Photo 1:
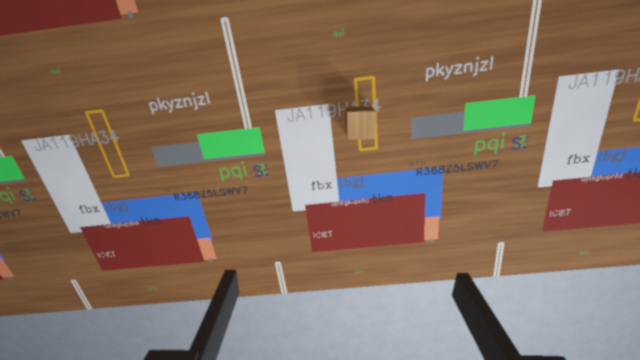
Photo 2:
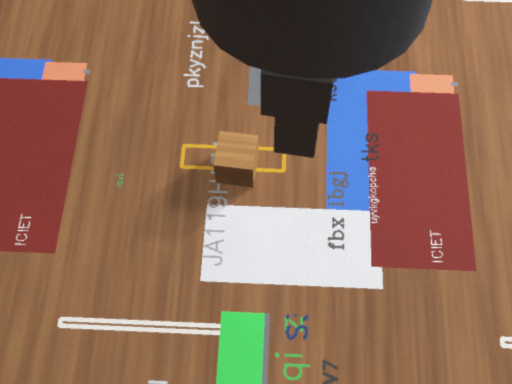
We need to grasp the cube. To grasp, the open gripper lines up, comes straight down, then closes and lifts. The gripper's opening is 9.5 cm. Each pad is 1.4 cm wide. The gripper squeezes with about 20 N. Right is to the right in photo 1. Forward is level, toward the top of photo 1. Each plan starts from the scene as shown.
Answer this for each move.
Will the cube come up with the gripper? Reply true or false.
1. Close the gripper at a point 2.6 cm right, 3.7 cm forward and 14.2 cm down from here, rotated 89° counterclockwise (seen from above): true
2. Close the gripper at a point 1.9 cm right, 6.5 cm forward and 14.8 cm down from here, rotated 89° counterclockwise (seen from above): true
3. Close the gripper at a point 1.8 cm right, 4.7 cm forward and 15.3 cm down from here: true
